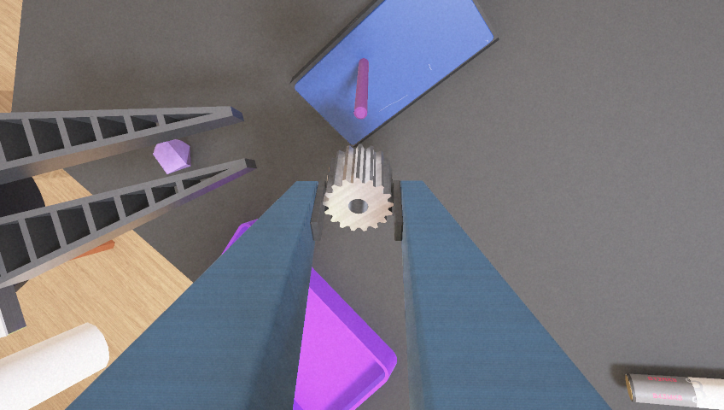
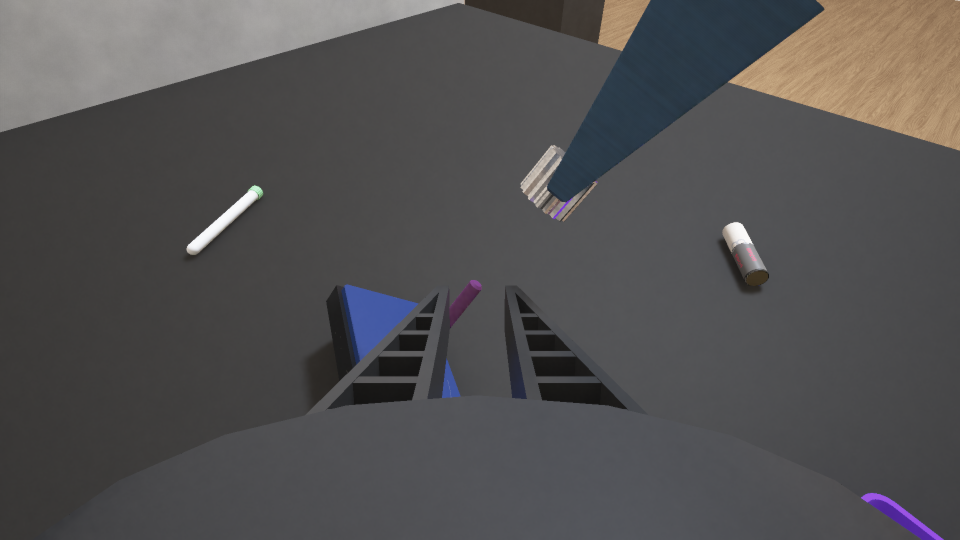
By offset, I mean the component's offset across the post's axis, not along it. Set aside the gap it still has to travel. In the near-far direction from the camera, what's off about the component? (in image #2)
It's too far from the camera.
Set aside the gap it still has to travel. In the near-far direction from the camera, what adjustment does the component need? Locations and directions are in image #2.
Move it nearer the camera.
